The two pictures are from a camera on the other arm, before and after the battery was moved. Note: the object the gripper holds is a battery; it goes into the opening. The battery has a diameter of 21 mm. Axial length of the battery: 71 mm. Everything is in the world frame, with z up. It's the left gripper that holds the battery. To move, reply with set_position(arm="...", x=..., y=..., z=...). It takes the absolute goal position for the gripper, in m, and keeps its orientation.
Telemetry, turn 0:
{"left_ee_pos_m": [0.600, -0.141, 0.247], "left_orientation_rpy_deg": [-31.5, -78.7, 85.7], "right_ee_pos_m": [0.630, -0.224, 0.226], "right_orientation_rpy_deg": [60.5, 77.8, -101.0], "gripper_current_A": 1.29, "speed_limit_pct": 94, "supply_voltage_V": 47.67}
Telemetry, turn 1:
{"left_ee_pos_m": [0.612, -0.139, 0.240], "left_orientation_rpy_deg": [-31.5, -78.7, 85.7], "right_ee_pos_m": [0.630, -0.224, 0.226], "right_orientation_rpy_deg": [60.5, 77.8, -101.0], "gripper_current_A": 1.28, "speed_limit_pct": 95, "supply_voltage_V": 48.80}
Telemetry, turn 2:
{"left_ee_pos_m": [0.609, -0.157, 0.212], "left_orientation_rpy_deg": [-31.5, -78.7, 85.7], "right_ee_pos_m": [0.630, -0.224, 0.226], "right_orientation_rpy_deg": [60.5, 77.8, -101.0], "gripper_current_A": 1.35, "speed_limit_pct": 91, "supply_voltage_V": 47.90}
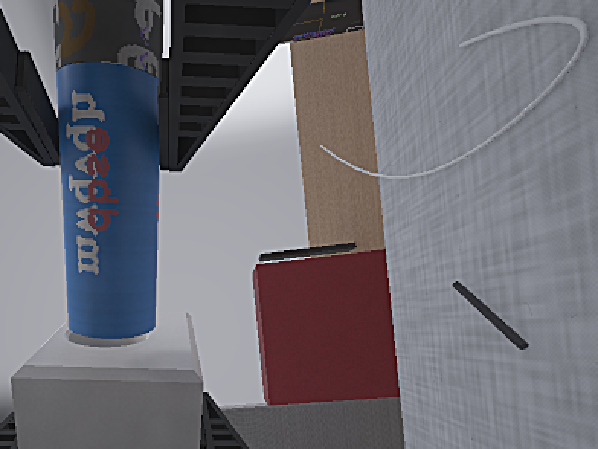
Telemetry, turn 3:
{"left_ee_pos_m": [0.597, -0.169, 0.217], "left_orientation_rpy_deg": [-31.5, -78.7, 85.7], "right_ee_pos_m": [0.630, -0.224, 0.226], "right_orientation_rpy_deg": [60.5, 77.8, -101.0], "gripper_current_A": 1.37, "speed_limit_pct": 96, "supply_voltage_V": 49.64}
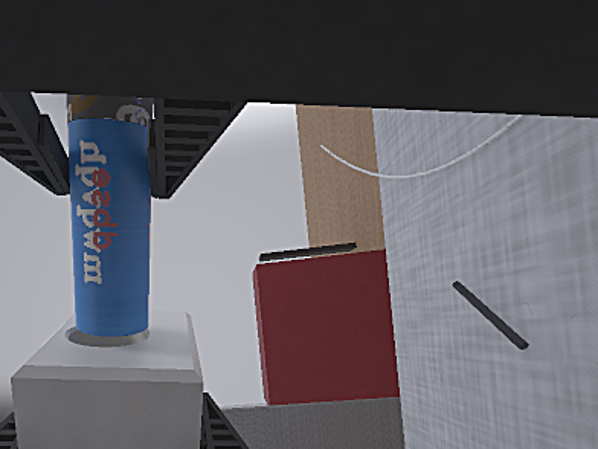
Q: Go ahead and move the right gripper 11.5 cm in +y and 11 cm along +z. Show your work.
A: Now at [0.630, -0.224, 0.226]
Move by [0.000, 0.115, 0.110]
x: 0.630 + 0.000 = 0.630
y: -0.224 + 0.115 = -0.109
z: 0.226 + 0.110 = 0.336
So: set_position(arm="right", x=0.630, y=-0.109, z=0.336)
